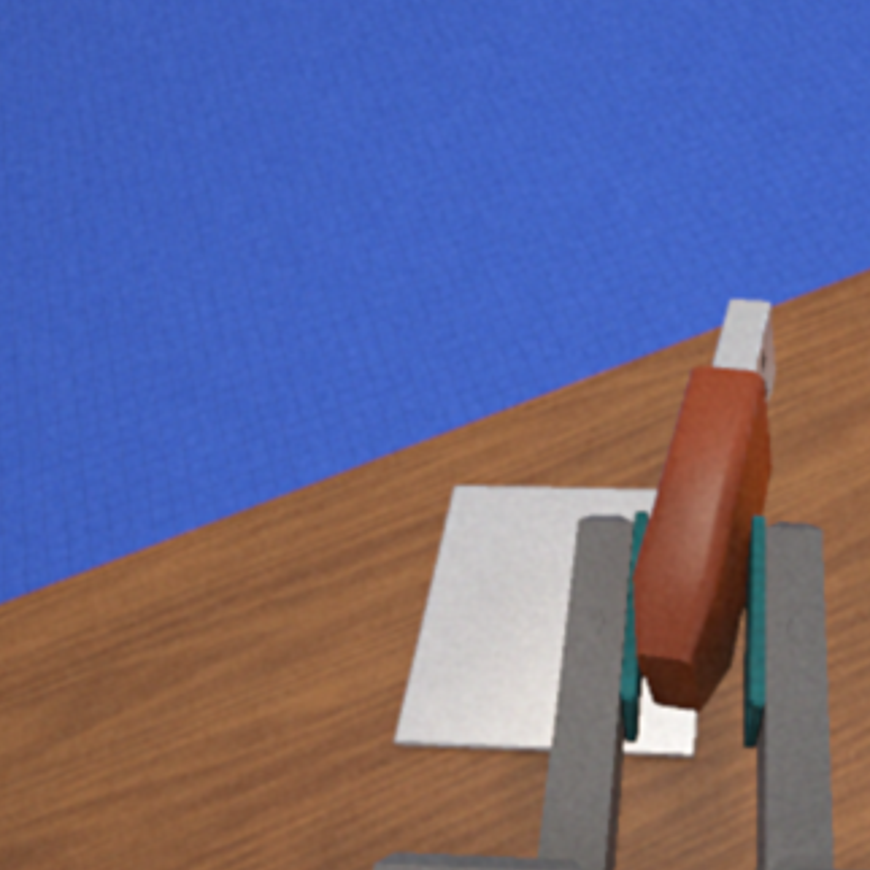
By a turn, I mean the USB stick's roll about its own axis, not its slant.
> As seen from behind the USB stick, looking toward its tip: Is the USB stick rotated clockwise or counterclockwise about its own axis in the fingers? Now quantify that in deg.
counterclockwise, 7°
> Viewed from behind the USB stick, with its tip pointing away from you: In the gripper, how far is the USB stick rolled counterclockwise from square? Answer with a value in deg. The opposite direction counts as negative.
7
